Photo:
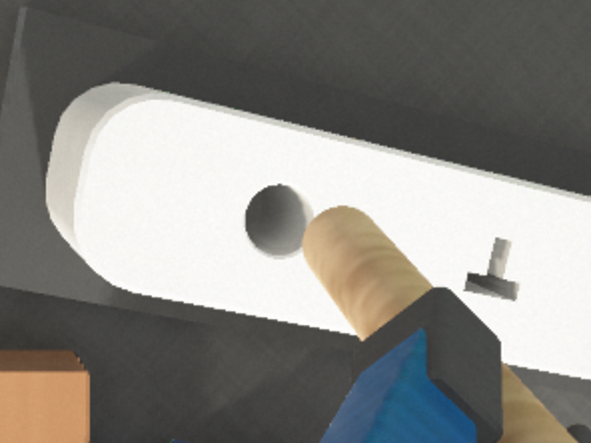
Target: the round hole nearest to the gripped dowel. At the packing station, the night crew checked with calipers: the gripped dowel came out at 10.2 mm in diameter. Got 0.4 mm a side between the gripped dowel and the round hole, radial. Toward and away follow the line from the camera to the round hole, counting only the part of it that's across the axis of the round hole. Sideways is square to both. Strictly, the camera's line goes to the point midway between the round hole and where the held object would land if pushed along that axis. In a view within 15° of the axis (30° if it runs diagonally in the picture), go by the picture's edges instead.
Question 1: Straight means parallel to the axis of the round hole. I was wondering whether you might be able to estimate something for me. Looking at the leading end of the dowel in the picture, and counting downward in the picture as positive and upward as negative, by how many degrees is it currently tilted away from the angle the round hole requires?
-9°
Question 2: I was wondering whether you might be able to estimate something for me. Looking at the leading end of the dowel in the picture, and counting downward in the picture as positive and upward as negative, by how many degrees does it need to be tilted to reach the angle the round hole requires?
+9°
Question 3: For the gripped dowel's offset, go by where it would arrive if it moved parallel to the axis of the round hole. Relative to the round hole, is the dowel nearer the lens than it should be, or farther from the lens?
Nearer
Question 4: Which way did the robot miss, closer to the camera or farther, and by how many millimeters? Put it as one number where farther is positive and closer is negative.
-3.6 mm
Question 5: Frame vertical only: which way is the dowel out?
Toward the top
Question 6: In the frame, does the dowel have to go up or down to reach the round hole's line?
It has to go down in the frame.
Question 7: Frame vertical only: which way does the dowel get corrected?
Toward the bottom
